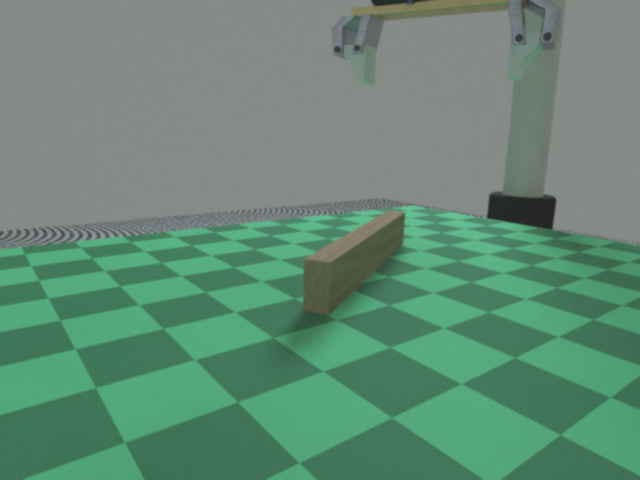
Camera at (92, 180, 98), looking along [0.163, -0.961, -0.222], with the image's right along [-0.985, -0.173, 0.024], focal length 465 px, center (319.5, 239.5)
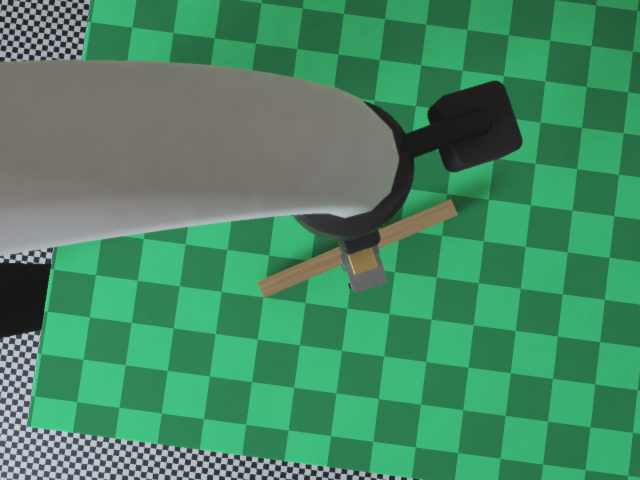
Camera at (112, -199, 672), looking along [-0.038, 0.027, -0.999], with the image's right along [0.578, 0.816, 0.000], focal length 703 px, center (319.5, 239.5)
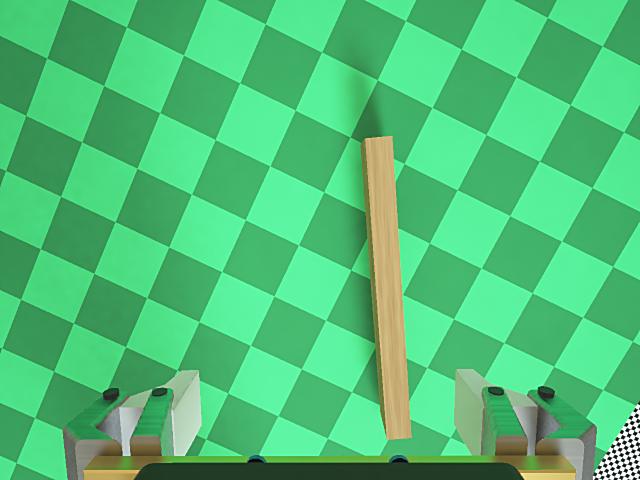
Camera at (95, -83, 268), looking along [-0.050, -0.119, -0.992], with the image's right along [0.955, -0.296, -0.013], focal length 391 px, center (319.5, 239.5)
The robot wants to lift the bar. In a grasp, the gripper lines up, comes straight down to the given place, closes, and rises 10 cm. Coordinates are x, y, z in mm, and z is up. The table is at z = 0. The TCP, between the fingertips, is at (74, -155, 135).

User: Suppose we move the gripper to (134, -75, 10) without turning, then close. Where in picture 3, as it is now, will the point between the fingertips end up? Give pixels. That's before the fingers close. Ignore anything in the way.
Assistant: (378, 158)

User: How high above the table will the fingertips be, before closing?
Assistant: 10 mm

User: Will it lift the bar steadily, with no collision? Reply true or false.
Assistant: true

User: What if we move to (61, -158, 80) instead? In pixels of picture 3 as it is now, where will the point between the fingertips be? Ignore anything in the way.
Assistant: (303, 352)

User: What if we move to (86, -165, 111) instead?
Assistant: (361, 381)

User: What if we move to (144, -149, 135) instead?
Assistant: (512, 328)

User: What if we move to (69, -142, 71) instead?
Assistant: (309, 313)
